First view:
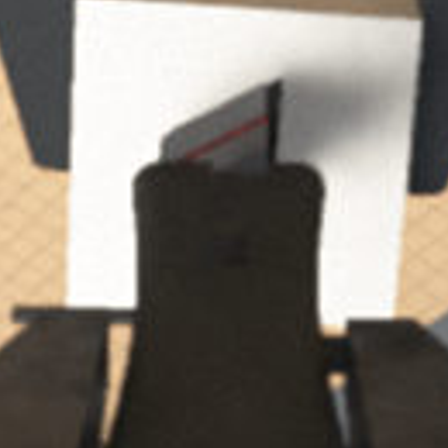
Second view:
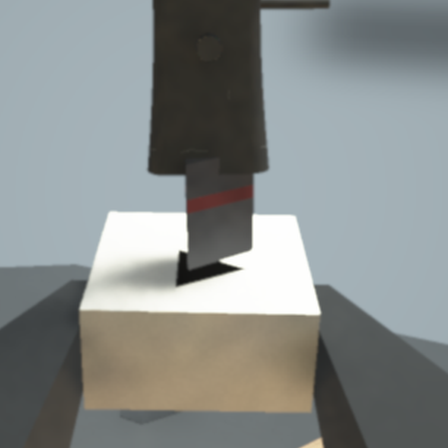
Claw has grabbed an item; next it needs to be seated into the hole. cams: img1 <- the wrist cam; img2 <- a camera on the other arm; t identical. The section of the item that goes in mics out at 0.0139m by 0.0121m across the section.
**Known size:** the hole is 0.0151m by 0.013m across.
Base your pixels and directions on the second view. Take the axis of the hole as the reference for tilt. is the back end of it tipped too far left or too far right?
left
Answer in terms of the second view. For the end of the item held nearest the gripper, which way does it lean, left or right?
left
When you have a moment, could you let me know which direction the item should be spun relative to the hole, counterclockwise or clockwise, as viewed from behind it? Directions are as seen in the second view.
Clockwise
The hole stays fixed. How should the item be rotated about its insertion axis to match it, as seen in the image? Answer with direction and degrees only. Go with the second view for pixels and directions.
clockwise 2.7 degrees
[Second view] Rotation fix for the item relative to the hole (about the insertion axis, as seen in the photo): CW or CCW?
CW
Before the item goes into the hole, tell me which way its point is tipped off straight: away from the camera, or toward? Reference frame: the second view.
Toward
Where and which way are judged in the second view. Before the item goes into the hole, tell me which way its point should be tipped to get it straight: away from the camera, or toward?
Away
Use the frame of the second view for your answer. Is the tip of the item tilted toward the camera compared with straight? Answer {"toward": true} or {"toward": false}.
{"toward": true}
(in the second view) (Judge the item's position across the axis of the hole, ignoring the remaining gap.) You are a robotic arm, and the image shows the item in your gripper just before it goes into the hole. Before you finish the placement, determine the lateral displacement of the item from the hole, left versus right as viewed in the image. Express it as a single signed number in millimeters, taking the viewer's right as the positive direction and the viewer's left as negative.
+1.5 mm
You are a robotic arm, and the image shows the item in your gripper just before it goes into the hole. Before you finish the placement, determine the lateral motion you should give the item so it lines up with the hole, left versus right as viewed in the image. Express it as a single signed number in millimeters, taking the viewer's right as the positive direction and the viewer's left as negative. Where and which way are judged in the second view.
-1.5 mm
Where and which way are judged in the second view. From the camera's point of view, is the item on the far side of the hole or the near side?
The near side
